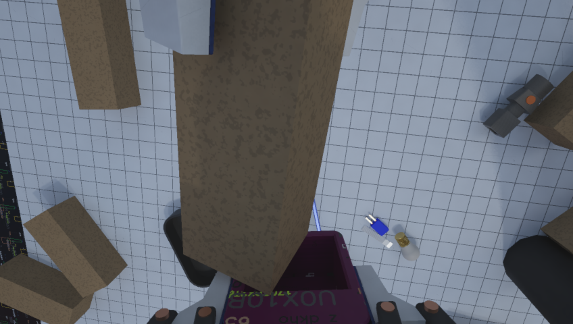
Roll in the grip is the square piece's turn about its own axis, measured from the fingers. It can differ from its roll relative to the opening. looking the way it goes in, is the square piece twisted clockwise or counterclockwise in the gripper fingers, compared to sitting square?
counterclockwise

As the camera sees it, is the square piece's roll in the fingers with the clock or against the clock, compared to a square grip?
against the clock

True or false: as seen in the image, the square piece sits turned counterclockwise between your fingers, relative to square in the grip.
True

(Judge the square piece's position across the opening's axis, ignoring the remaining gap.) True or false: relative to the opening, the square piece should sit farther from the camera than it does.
False

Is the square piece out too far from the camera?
Yes

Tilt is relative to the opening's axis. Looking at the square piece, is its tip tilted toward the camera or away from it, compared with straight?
away

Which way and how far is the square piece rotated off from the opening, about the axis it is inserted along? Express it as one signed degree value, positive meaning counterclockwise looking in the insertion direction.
-24°

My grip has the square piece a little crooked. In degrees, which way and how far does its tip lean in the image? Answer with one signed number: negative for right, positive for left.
8°

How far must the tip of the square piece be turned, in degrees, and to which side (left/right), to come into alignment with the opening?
8 degrees, right

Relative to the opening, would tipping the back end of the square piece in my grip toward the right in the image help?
No

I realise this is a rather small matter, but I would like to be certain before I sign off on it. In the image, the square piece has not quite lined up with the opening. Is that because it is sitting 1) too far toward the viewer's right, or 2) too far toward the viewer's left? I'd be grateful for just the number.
2

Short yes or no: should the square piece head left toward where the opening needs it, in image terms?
No
